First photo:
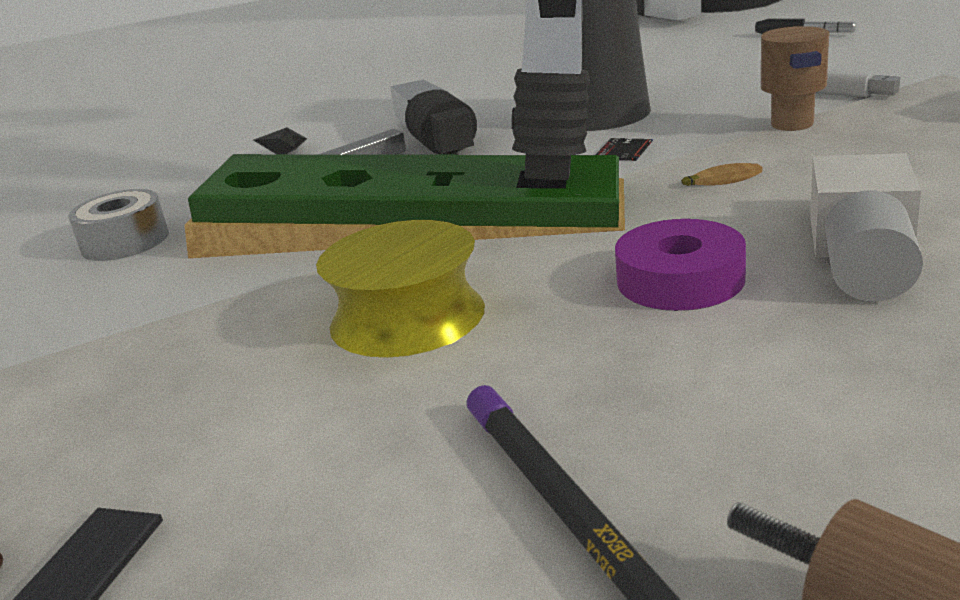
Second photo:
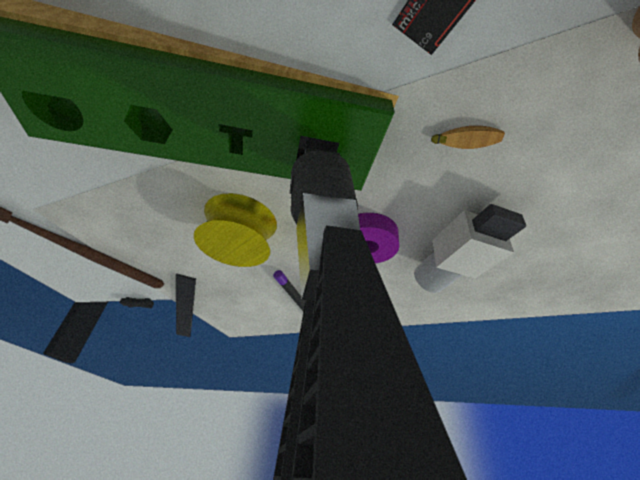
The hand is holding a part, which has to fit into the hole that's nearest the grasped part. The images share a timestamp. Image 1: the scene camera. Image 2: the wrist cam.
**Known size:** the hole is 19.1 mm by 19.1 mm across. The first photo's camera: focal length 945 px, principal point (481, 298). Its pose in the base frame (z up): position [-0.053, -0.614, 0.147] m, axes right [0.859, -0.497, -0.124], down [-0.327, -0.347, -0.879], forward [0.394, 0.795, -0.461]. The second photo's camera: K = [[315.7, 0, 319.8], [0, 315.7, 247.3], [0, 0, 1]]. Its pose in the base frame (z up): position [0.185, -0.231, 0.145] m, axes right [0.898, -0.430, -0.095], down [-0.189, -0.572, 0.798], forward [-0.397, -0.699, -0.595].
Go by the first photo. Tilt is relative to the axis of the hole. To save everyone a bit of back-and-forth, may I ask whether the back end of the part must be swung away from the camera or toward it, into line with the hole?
Toward
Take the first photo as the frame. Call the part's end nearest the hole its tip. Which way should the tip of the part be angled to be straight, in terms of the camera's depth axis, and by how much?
Away from the camera, 9°
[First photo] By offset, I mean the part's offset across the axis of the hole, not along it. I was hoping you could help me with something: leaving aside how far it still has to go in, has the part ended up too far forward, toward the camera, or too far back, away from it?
forward
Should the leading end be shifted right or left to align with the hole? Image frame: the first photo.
Left
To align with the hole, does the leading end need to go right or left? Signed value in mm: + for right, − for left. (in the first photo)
-2.1
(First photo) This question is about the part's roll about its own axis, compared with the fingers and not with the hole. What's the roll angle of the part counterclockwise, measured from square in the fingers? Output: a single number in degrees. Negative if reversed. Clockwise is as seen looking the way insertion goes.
0
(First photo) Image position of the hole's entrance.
(542, 179)
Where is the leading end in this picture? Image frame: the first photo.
(547, 175)
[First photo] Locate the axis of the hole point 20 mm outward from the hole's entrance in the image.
(541, 130)
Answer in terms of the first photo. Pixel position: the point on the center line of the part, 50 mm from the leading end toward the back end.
(553, 42)
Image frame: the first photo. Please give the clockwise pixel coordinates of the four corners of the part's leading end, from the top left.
(529, 170), (569, 172), (567, 180), (525, 178)
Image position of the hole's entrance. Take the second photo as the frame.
(316, 155)
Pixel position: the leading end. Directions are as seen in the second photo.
(319, 164)
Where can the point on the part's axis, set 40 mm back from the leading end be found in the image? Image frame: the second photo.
(325, 215)
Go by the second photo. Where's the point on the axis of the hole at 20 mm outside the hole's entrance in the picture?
(315, 182)
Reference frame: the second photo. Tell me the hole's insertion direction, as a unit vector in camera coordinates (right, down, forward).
[0.01, -0.81, 0.58]
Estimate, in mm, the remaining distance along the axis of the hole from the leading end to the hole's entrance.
2.9 mm
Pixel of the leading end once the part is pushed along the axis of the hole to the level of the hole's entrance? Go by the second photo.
(319, 160)
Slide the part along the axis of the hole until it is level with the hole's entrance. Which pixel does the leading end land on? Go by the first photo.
(547, 182)
